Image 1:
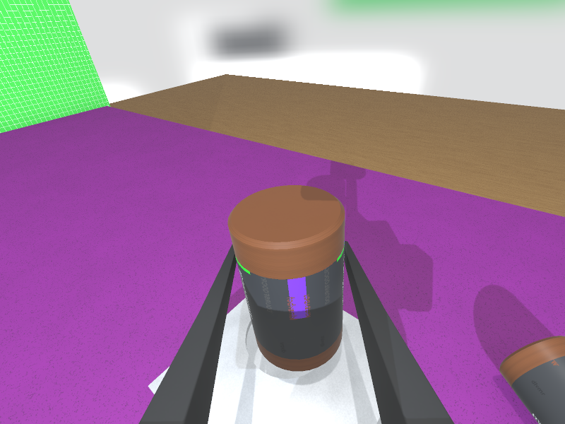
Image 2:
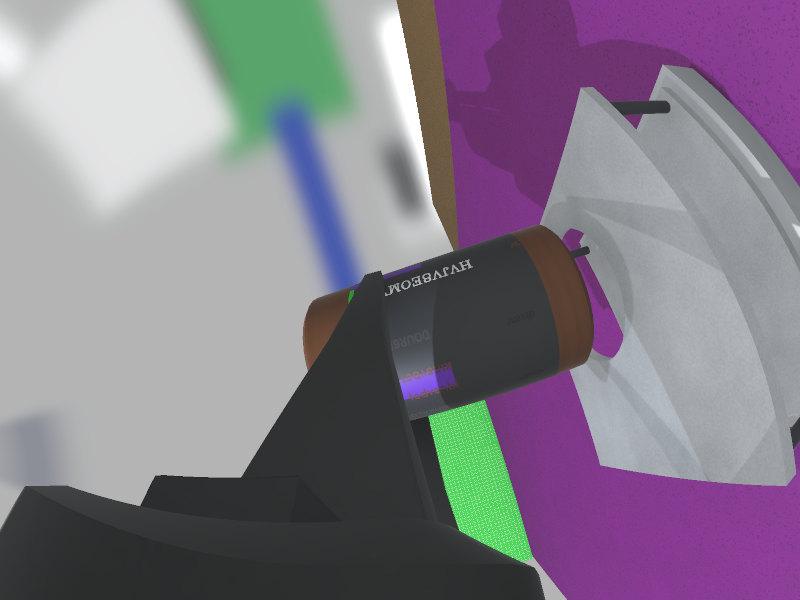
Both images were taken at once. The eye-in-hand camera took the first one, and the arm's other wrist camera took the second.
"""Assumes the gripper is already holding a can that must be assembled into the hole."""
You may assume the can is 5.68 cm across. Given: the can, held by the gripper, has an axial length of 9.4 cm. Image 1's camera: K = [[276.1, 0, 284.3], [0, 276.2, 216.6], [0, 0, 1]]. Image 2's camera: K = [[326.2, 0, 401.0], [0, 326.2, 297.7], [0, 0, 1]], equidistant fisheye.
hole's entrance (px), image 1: [286, 334]
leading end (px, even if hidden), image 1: [298, 330]
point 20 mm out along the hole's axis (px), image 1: [286, 318]
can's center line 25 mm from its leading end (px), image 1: [295, 304]
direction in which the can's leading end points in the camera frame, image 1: [0.10, 0.84, 0.53]
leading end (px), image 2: [561, 294]
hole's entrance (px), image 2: [582, 296]
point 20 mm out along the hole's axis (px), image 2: [542, 310]
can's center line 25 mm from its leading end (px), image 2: [502, 314]
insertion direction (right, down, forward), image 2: [0.96, -0.29, -0.03]
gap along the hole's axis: 13.6 mm
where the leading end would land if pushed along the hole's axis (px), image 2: [588, 284]
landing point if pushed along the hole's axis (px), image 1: [298, 341]
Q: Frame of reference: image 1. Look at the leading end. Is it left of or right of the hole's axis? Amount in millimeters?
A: 8.1 mm right
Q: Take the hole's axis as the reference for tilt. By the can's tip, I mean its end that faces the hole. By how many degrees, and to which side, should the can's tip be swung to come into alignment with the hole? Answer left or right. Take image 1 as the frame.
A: 4 degrees, left
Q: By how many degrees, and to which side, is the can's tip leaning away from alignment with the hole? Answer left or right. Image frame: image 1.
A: 4 degrees, right
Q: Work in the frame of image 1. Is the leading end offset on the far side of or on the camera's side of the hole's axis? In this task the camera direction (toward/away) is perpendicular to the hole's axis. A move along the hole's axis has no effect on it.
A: camera's side
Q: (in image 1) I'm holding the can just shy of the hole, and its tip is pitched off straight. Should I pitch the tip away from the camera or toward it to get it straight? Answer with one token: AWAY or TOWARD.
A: AWAY
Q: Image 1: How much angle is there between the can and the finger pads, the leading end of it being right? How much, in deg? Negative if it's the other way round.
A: 4
